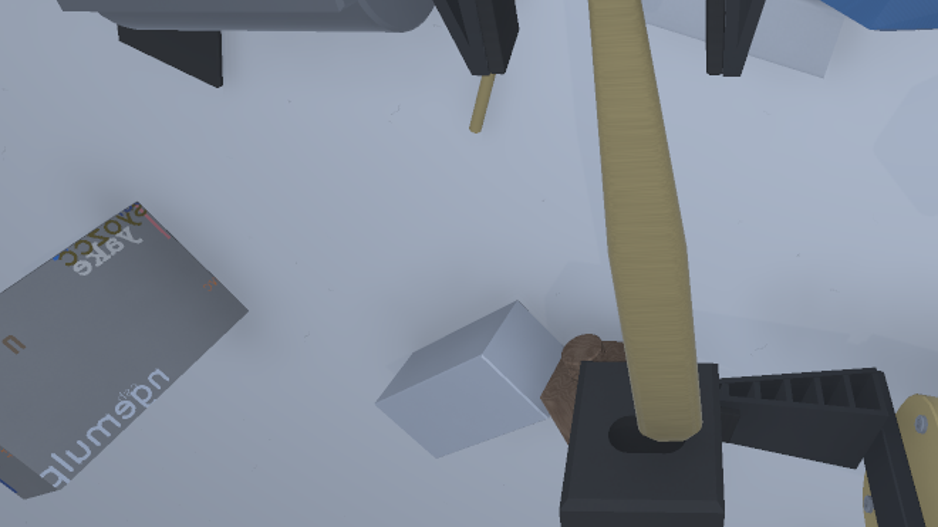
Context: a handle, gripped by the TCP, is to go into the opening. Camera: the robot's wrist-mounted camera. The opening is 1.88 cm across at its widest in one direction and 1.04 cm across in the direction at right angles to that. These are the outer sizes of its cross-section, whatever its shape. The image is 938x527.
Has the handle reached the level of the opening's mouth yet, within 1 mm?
Yes

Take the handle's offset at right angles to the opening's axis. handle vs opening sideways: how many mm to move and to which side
5.7 mm, left

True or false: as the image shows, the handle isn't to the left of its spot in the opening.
True
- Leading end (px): (671, 433)

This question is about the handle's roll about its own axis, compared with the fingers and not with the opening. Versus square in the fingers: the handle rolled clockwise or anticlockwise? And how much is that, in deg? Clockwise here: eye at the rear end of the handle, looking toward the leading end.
0°
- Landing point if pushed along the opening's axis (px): (671, 435)
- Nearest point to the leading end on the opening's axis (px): (647, 432)
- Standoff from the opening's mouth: 0.7 mm
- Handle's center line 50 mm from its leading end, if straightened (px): (675, 279)

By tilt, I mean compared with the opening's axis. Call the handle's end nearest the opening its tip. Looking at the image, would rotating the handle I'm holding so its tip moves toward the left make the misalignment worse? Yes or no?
No

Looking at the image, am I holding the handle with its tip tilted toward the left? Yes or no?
No
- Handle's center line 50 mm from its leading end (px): (651, 284)

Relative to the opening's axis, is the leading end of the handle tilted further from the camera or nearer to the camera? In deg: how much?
Further, 2°

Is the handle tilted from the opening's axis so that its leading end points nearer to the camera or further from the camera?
Further
